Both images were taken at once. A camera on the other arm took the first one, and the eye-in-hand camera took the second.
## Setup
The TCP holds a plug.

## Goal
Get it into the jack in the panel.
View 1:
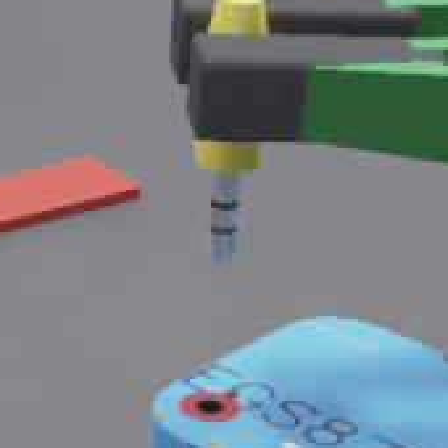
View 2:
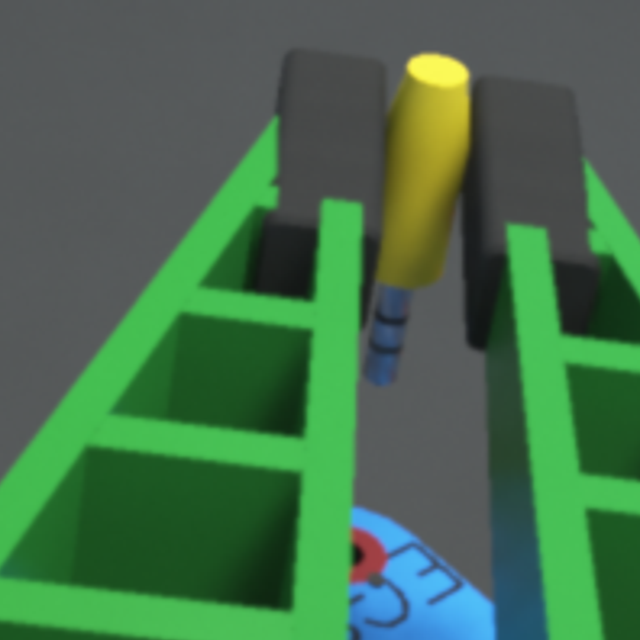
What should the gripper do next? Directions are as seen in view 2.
It's lined up and straight, so push it straight in.
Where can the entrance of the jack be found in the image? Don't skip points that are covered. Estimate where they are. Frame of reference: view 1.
(210, 406)
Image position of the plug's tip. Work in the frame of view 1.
(220, 257)
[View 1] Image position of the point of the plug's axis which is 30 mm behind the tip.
(237, 41)
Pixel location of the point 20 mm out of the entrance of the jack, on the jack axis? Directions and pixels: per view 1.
(220, 277)
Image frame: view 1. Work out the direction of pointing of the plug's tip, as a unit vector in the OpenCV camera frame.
[-0.07, 0.83, 0.55]
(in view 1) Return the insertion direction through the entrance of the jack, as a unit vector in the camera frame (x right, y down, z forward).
[-0.07, 0.83, 0.55]
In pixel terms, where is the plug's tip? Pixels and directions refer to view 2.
(379, 378)
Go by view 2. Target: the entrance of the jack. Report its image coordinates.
(345, 554)
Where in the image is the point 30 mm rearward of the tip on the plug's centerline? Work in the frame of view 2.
(427, 124)
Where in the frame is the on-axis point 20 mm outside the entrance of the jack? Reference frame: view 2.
(374, 402)
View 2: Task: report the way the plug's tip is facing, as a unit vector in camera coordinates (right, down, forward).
[-0.17, 0.90, 0.40]
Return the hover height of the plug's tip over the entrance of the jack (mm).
23 mm
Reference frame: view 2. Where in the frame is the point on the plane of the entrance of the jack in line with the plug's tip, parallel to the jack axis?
(345, 552)
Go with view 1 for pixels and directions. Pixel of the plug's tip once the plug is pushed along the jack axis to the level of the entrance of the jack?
(208, 406)
